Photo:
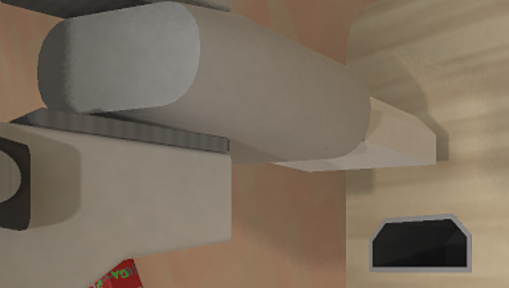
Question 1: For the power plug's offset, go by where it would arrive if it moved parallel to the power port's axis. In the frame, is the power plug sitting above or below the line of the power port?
Above
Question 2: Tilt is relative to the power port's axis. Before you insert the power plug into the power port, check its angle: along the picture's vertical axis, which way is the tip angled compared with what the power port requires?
Down
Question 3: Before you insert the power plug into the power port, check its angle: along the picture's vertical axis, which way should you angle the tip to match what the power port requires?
Up
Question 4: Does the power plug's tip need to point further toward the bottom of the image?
No
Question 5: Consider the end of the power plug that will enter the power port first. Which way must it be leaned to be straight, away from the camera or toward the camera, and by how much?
Toward the camera, 16.8°
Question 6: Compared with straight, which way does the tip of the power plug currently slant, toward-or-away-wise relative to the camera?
Away from the camera
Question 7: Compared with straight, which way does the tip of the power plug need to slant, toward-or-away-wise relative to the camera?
Toward the camera
